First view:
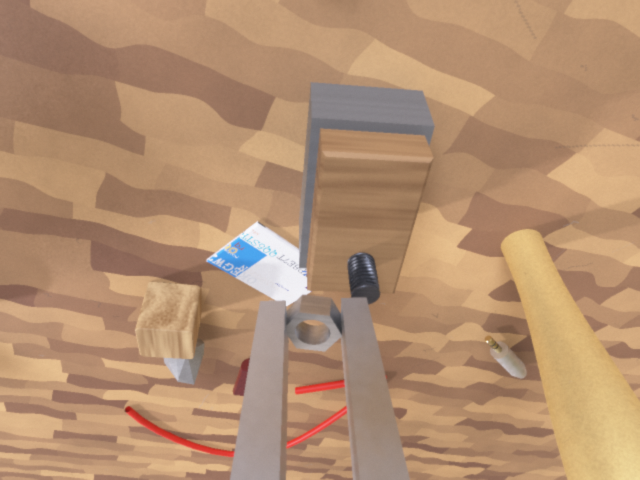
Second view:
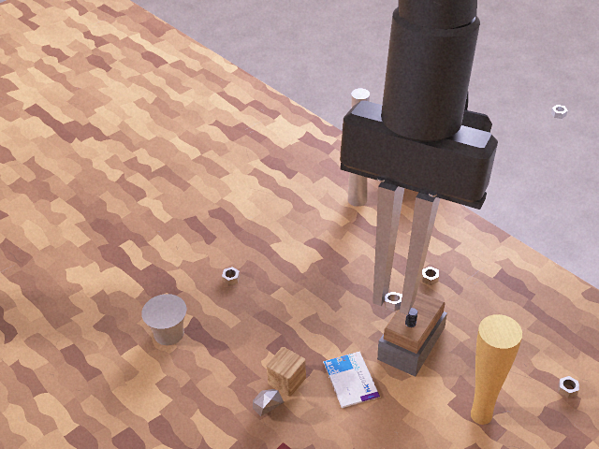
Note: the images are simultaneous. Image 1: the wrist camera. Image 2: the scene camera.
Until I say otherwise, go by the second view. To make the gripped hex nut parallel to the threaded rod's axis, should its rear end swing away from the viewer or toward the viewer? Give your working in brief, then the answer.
If it were straight, the gripped hex nut would be seen about 45° from end-on
It's seen about 53° from end-on
Its rear end leans 53 - 45 = 8° away from the viewer, so its leading end points toward the viewer
=> Toward
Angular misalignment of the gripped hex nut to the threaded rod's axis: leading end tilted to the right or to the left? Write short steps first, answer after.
Leading end at (393, 305)
10 mm back along its center line: (394, 294)
If it were straight, that would be at (394, 295)
The difference has a component of 1.1 px to the left
At about 1.43 px/mm, that's 1.1 / 1.43 = 0.8 mm
Its rear end leans asin(0.8 / 10) = 5° that way, so its leading end points to the right
=> Right
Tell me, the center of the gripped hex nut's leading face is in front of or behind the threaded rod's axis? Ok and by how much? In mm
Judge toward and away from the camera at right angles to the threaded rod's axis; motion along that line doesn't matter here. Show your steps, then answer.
The second view: leading end at (393, 305), threaded rod at (412, 311)
The first view: leading end at (314, 313), threaded rod at (365, 295)
Let g be the gap along the axis, d the offset away from the second view's camera, and s the offset to the right in the second view
s ≈ -13.8 mm
In the second view it looks 2.1 mm out along the axis: 0.71 g + 0.71 d + 0.01 s = 2.1
In the first view it looks 2.7 mm out along the axis: 0.75 g - 0.65 d - 0.06 s = 2.7
Solving: g = 2.8 mm, d = 0.4 mm
=> 0.4 mm behind
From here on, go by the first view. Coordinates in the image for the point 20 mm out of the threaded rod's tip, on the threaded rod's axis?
(375, 361)
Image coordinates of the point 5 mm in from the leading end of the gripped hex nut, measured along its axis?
(313, 327)
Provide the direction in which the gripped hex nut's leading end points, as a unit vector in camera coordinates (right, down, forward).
[0.07, -0.58, 0.81]
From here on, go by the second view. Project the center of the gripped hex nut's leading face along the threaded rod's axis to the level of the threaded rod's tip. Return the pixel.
(393, 308)
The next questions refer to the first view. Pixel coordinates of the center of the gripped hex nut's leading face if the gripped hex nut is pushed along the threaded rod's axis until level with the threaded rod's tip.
(314, 305)
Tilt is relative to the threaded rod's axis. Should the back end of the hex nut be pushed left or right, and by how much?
Right, 6°
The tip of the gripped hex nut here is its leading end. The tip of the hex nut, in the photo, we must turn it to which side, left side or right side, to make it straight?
left
